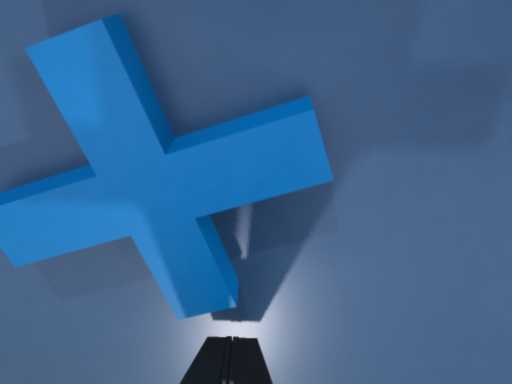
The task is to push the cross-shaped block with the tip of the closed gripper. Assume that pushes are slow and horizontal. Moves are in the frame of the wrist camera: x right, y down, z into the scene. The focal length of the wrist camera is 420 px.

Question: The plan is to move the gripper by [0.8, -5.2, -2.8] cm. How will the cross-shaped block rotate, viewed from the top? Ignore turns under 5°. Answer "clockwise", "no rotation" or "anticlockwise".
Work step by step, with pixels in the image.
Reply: The push goes from [232, 346] to [255, 195].
In the image, it goes mostly up.
The center of mass is at [152, 187].
The push's line passes right of the center of mass.
Pushing up, right of the center of mass, turns it counterclockwise.
Answer: anticlockwise

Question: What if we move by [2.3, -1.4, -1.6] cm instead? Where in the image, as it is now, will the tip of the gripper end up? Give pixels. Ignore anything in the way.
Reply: [307, 317]

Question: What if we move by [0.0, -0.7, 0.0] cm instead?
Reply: [232, 326]

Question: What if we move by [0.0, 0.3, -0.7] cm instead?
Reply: [231, 362]
